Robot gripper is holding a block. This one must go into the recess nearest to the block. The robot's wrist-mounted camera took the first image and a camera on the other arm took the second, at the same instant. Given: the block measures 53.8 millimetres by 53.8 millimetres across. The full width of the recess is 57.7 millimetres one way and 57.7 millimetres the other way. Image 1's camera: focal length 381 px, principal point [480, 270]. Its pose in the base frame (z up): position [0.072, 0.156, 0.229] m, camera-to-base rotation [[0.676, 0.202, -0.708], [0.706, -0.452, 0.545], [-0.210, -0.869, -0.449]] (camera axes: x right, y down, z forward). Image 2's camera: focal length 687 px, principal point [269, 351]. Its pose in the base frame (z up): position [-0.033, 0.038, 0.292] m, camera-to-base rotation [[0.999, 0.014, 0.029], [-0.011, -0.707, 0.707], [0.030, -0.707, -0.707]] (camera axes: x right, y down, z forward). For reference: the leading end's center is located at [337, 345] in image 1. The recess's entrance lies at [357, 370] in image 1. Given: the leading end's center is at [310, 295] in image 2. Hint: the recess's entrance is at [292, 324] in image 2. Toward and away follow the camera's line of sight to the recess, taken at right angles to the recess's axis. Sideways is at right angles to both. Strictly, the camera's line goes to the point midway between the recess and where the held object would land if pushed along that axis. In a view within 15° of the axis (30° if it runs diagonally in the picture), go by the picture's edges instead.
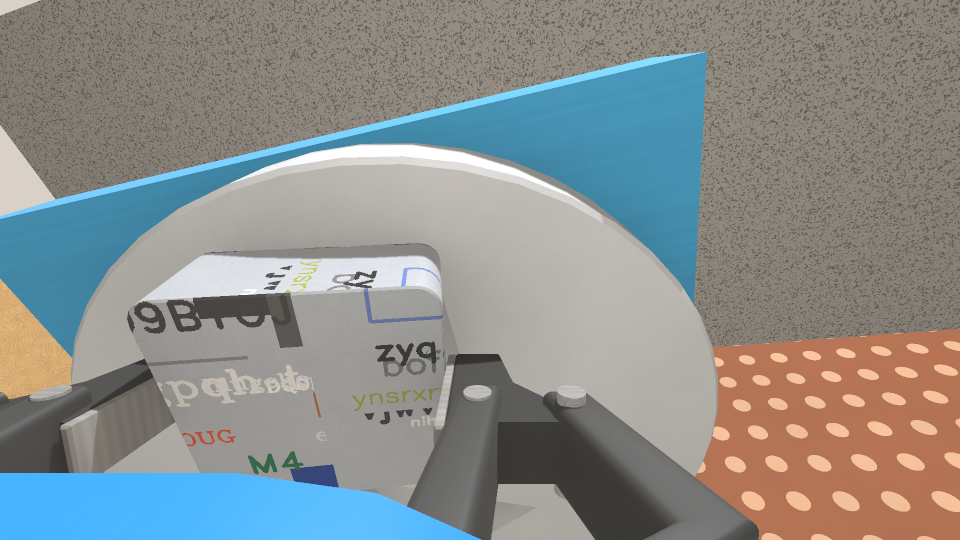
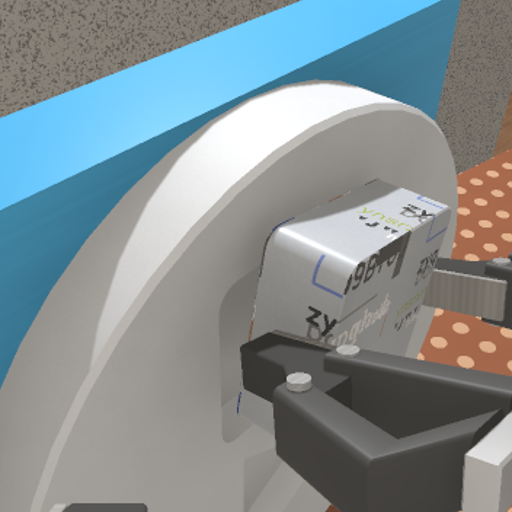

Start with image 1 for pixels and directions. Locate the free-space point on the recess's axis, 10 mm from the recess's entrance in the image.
[348, 397]
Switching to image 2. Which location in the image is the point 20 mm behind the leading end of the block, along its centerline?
[376, 328]
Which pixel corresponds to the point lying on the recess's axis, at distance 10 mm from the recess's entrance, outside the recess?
[321, 341]
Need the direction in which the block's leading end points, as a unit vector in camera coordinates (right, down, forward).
[-0.80, -0.44, 0.40]
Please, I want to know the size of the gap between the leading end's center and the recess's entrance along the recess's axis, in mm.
4.5 mm
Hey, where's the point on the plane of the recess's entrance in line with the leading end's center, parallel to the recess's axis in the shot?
[296, 287]
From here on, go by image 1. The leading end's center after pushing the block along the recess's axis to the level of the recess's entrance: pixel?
[342, 334]
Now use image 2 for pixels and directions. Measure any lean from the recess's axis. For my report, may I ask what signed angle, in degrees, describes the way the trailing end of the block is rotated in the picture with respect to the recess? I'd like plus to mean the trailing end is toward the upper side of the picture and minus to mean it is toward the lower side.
+3°
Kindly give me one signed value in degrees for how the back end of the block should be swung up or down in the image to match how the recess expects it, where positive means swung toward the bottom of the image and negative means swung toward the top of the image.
+3°
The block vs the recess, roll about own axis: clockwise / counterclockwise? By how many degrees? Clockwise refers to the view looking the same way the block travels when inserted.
clockwise, 12 degrees
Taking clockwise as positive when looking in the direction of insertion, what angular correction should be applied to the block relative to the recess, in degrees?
-12°
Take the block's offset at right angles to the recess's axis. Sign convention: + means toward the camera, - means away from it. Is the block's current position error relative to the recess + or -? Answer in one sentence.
The error is +.
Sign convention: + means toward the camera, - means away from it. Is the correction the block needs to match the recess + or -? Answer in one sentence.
The correction is -.
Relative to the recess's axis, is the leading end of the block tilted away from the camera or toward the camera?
toward
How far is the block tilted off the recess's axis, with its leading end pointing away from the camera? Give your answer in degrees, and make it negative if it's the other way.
-3
